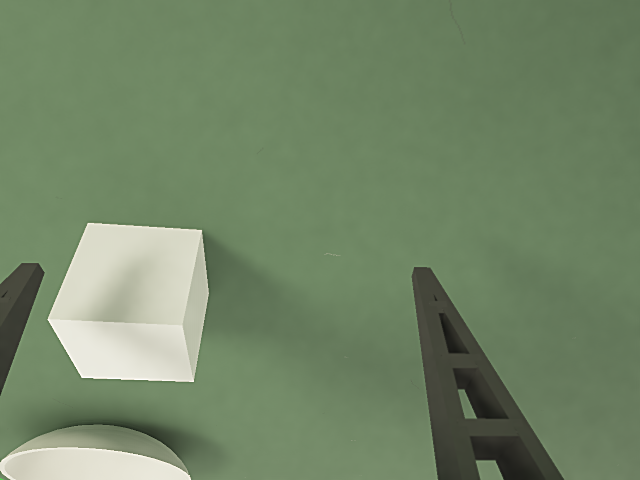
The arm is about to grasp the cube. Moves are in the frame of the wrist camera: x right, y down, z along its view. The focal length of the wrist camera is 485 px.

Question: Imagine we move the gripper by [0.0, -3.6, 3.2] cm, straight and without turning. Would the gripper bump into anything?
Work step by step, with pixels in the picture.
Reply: Path of the gripper's tip: [229, 269] to [245, 156]
Height above the table: 3.6 cm to -1.3 cm
After 3.6 cm, a finger hits the table at [70, 173].
Answer: Yes

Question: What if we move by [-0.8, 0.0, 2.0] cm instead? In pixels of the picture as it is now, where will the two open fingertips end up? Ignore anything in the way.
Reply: [54, 264] and [376, 267]

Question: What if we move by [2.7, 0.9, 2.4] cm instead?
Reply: [169, 291] and [480, 294]

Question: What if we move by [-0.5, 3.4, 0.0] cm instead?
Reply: [21, 396] and [393, 397]

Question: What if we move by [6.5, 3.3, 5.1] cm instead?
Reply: [294, 347] and [558, 349]

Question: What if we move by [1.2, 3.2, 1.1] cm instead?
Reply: [103, 376] and [445, 377]
